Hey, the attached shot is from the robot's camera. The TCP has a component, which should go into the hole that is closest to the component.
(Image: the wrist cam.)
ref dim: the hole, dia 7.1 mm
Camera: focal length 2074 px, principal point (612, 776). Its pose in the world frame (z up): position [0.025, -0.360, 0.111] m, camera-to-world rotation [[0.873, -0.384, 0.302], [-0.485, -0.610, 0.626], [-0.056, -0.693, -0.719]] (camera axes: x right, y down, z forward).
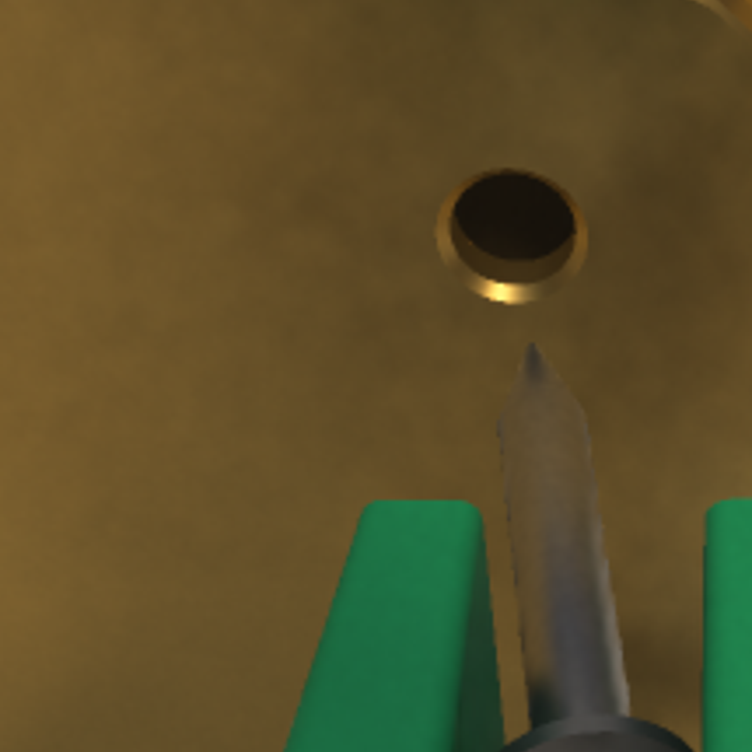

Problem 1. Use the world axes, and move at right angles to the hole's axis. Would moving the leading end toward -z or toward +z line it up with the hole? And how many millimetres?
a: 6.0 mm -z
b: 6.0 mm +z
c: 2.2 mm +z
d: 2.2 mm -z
c

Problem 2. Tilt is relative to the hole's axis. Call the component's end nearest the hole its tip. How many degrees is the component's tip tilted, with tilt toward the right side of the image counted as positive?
-8°

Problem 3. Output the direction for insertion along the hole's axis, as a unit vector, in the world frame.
[0.52, 0.85, 0.00]

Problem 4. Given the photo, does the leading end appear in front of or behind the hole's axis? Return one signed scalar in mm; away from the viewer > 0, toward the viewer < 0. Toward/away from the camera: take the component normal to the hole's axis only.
1.8

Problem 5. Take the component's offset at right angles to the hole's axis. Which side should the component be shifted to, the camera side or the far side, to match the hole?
The camera side, 1.8 mm.
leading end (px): (532, 348)
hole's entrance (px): (511, 237)
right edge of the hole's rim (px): (575, 246)
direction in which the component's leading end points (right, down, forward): [-0.10, -0.72, 0.69]
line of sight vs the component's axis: 35°
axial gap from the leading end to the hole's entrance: 7.6 mm
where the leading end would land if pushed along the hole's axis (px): (541, 270)
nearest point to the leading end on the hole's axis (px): (501, 314)
